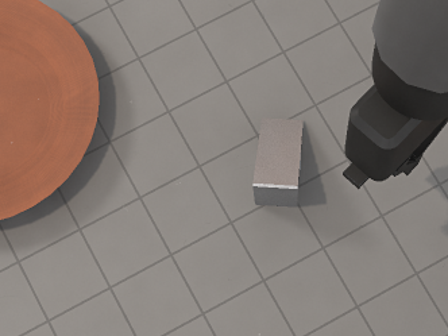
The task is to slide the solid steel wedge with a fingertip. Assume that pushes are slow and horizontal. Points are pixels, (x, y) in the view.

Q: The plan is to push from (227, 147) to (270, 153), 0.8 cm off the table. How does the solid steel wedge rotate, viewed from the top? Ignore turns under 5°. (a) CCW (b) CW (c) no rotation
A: b
